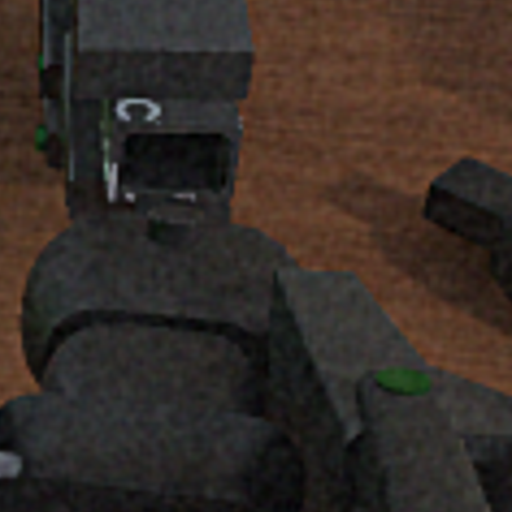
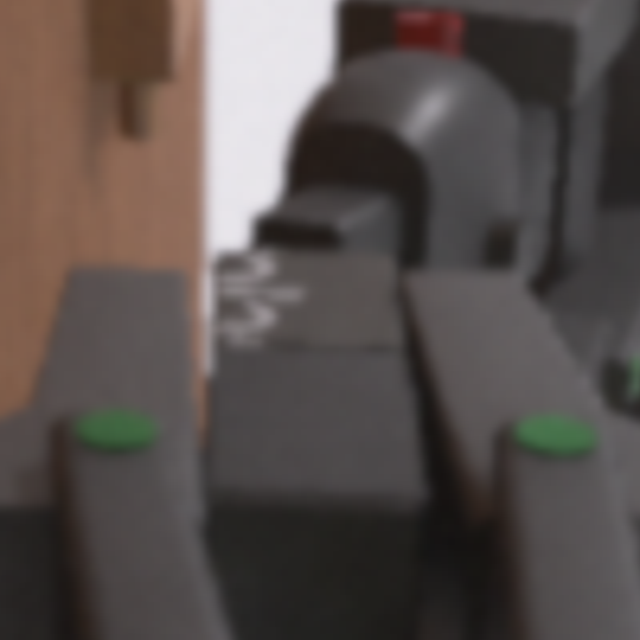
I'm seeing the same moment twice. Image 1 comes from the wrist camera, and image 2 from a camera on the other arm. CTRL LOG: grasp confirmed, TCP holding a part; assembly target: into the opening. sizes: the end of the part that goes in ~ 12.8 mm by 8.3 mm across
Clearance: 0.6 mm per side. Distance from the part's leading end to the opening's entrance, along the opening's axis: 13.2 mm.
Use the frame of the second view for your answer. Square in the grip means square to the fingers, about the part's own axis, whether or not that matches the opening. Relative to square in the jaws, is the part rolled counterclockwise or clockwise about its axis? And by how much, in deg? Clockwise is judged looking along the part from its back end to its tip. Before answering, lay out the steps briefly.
Across its tip, its midline runs from [286, 370] to [296, 220]
Square in the fingers, that would run from [284, 370] to [298, 221]
So it's rolled about 2° clockwise
=> 2° clockwise
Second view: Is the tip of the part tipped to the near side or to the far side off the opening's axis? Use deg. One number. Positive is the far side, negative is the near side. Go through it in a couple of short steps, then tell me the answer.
Tip at [291, 296]
50 mm back along its center line: [450, 203]
If it were straight, that would be at [286, 104]
The difference has a component of 91.9 px to the far side
At about 9.65 px/mm, that's 91.9 / 9.65 = 9.5 mm
Its back end leans asin(9.5 / 50) = 11° that way, so its tip points to the near side
=> -11
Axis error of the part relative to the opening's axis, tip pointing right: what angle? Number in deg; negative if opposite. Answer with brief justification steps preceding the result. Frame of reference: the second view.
Tip at [291, 296]
50 mm back along its center line: [450, 203]
If it were straight, that would be at [286, 104]
The difference has a component of 161.5 px right
At about 10.23 px/mm, that's 161.5 / 10.23 = 15.8 mm
Its back end leans asin(15.8 / 50) = 18° that way, so its tip points left
=> -18
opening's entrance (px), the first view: [173, 164]
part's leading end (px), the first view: [181, 226]
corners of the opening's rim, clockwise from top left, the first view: [125, 135], [228, 137], [220, 192], [120, 190]
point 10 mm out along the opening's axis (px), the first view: [179, 208]
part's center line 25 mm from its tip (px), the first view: [169, 295]
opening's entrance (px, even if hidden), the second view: [298, 363]
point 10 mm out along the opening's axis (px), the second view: [297, 311]
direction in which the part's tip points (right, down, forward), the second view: [-0.37, 0.17, -0.91]
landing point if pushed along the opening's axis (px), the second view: [293, 363]
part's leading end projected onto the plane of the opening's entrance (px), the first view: [173, 166]
